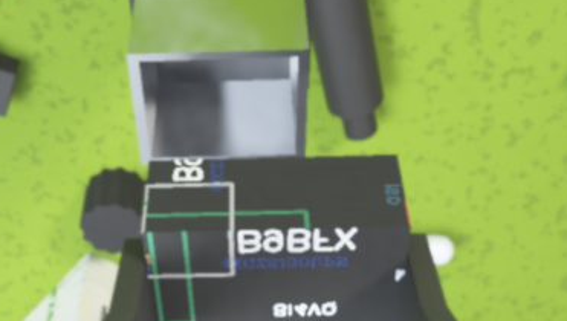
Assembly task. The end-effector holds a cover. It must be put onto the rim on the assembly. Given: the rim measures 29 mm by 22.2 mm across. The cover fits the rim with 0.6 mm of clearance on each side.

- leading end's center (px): (272, 228)
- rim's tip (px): (220, 109)
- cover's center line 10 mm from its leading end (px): (274, 278)
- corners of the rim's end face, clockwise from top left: (126, 54), (309, 49), (305, 159), (141, 164)
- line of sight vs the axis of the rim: 35°
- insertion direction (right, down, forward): [0.00, -0.74, 0.67]
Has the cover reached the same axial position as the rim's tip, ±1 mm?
no
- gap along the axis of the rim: 3.08 cm
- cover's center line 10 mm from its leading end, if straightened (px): (274, 278)
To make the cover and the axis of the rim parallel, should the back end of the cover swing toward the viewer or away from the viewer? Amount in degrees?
0°
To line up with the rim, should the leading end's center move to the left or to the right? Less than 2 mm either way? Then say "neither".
left
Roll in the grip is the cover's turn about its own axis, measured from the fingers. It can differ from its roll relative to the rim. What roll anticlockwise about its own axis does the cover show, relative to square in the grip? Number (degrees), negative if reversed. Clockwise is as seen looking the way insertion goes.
0
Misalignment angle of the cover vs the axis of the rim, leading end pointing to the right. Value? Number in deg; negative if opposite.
0
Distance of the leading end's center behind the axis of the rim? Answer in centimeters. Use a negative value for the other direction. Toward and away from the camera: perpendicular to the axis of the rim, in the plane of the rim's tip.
-0.13
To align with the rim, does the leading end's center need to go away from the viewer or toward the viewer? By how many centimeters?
away, 0.13 cm
